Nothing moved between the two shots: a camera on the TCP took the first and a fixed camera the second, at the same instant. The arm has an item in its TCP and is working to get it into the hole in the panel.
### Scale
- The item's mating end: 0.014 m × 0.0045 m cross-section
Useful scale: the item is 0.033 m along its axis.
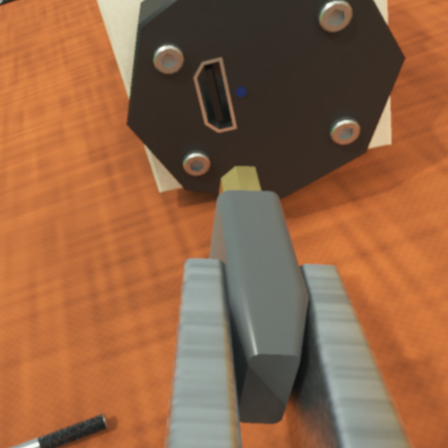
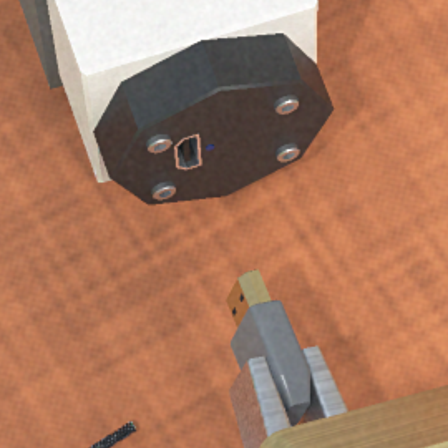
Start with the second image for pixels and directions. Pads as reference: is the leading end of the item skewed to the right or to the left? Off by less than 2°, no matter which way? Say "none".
none
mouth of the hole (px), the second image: (187, 153)
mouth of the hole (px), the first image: (214, 97)

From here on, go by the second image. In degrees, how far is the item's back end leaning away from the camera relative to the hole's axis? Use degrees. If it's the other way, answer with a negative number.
0
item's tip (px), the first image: (232, 205)
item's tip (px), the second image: (240, 286)
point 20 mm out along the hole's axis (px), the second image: (215, 229)
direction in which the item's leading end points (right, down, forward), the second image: [-0.37, -0.85, 0.37]

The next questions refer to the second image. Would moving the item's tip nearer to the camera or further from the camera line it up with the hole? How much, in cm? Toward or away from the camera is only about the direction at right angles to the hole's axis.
0.03 cm nearer
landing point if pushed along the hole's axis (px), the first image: (218, 97)
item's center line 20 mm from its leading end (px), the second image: (272, 364)

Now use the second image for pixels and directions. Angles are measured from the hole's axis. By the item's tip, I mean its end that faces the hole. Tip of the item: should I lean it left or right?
Right.

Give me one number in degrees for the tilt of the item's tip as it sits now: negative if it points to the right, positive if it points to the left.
+2°

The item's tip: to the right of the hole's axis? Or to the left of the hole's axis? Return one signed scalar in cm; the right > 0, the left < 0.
0.07

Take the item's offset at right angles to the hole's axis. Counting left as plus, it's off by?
-0.7 mm
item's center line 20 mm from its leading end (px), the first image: (250, 302)

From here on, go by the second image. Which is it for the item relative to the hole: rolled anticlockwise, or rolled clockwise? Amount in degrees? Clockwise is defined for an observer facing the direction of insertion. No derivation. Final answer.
18° clockwise

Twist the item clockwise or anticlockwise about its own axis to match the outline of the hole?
anticlockwise
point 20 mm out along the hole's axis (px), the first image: (220, 152)
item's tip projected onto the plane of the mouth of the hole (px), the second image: (190, 152)
